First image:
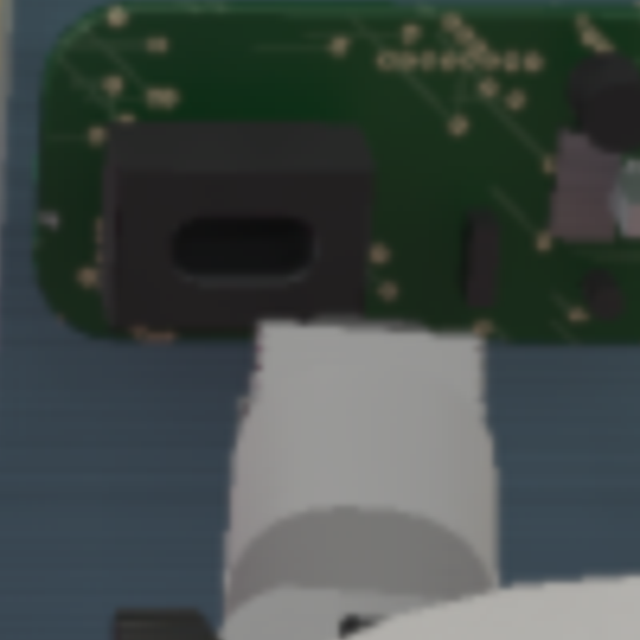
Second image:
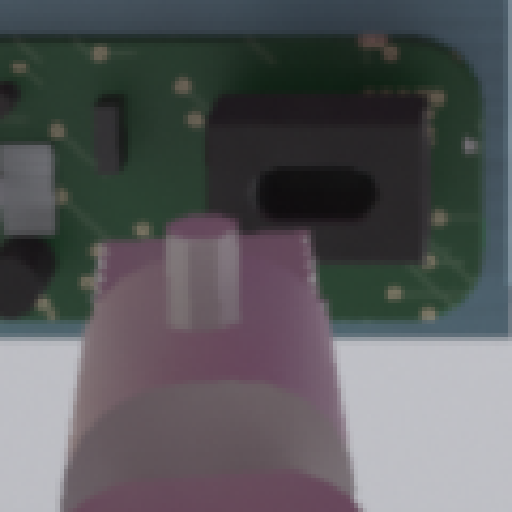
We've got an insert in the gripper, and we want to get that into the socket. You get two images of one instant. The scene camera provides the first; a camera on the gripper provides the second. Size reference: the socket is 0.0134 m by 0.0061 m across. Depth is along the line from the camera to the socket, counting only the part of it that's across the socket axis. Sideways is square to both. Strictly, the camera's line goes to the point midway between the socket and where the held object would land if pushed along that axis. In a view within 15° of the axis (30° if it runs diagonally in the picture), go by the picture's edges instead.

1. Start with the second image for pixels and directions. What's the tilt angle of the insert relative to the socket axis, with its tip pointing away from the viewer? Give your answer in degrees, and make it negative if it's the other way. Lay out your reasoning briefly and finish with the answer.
Tip at (207, 255)
50 mm back along its center line: (209, 483)
If it were straight, that would be at (101, 492)
The difference has a component of 40.8 px toward the viewer
At about 12.1 px/mm, that's 40.8 / 12.1 = 3.4 mm
Its rear end leans asin(3.4 / 50) = 4° that way, so its tip points away from the viewer
=> 4
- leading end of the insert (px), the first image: (367, 340)
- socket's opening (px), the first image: (242, 249)
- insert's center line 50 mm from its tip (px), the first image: (361, 598)
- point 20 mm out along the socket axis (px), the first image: (272, 339)
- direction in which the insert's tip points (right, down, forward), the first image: [0.09, -0.38, 0.92]
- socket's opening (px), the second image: (315, 194)
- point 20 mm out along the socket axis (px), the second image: (292, 261)
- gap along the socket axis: 19.3 mm
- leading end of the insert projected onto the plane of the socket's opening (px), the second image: (236, 191)
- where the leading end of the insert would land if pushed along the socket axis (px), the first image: (335, 253)

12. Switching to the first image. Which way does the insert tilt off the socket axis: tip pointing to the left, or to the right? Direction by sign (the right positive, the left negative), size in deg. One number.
9
